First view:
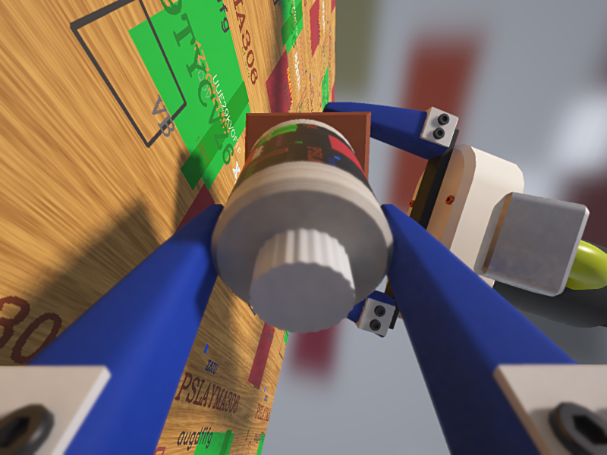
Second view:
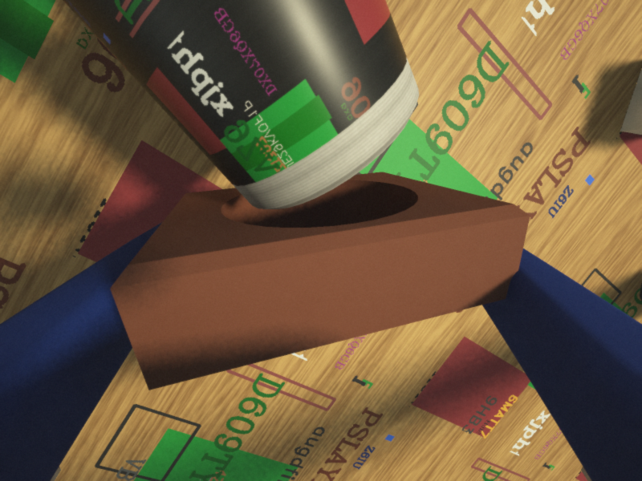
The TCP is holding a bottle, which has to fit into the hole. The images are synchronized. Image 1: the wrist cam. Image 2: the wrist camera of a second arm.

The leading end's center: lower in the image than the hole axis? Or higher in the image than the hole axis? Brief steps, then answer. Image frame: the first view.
Leading end at (302, 175), hole at (304, 185)
Gap along the axis ≈ 12.5 mm
Pushed straight in, it lands at (305, 179)
Its miss has a component of 6.6 px up in the image
Scale that way ≈ 2.01 px/mm
Offset = 6.6 / 2.01 = 3.3 mm
Answer: higher

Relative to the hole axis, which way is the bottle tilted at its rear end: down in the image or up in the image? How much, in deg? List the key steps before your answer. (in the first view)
Leading end at (302, 175)
50 mm back along its center line: (302, 242)
If it were straight, that would be at (281, 144)
The difference has a component of 95.4 px down in the image
At about 3.54 px/mm, that's 95.4 / 3.54 = 26.9 mm
Its rear end leans asin(26.9 / 50) = 33° that way, so its leading end points up in the image
Answer: 33° down

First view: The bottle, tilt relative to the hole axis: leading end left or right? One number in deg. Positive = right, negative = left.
-5
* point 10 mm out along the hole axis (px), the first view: (302, 183)
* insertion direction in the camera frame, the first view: [0.11, -0.03, 0.99]
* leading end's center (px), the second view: (327, 148)
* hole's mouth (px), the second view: (318, 196)
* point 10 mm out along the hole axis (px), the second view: (316, 159)
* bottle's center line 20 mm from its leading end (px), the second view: (281, 73)
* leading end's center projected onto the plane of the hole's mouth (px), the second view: (330, 195)
